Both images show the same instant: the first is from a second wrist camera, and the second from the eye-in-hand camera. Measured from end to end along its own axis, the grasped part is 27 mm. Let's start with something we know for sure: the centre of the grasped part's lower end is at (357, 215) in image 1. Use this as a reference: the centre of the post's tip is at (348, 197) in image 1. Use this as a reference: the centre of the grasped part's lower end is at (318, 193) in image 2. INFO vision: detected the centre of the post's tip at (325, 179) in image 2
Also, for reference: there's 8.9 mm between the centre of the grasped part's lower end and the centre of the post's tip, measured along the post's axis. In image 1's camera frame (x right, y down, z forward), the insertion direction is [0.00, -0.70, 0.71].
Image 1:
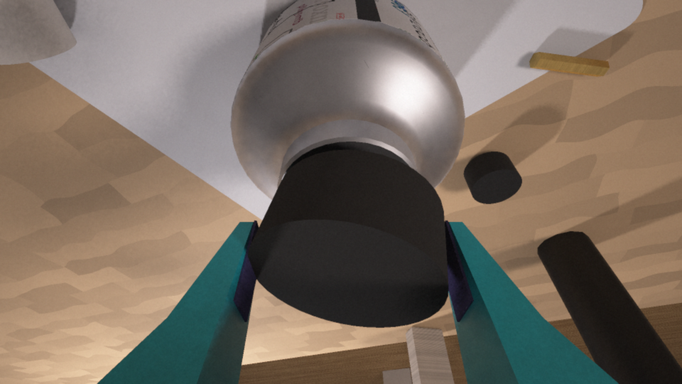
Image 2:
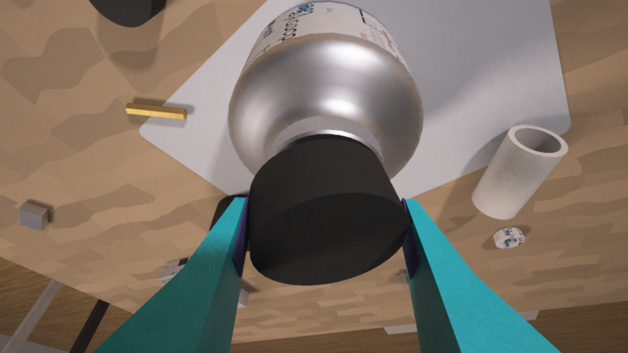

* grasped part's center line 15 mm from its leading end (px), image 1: (350, 250)
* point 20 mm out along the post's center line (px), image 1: (349, 240)
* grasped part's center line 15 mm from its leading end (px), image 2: (325, 220)
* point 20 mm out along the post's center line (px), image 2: (325, 214)
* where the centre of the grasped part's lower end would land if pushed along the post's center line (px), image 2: (318, 179)
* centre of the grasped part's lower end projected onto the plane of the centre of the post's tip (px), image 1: (356, 198)
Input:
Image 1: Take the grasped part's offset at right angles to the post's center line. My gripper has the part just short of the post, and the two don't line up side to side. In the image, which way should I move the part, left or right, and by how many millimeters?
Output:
Left, 3.0 mm
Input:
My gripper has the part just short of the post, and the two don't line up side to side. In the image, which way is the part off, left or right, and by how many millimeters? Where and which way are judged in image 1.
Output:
Right, 3.0 mm
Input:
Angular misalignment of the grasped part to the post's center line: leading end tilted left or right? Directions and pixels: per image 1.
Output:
right
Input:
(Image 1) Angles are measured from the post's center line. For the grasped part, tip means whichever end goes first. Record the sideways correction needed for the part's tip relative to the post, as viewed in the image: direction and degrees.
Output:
Left, 11°
